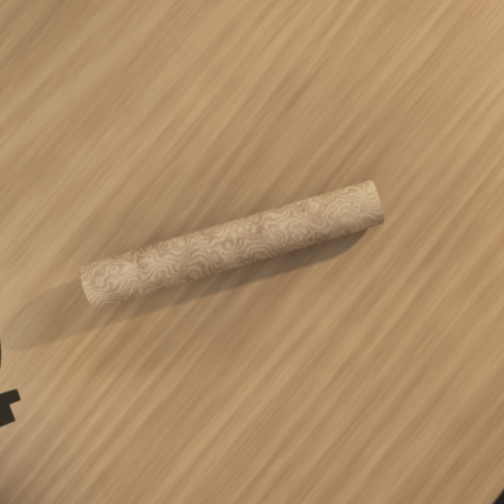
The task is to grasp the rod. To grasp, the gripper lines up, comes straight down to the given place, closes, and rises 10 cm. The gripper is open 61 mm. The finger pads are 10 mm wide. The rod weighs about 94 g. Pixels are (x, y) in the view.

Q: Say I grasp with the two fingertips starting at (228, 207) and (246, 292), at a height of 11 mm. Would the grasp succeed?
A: Yes
